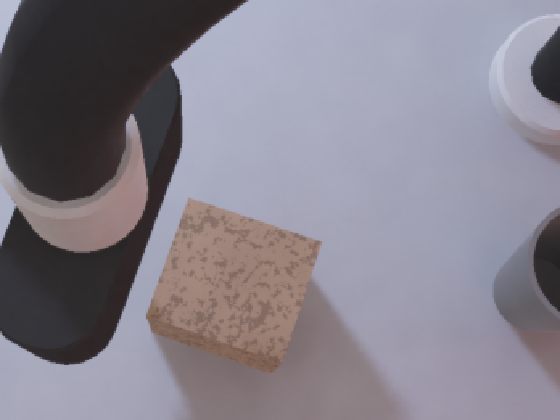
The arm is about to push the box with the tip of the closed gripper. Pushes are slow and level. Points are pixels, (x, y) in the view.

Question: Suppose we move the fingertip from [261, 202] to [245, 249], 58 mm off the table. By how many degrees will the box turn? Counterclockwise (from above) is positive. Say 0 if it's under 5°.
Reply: 0
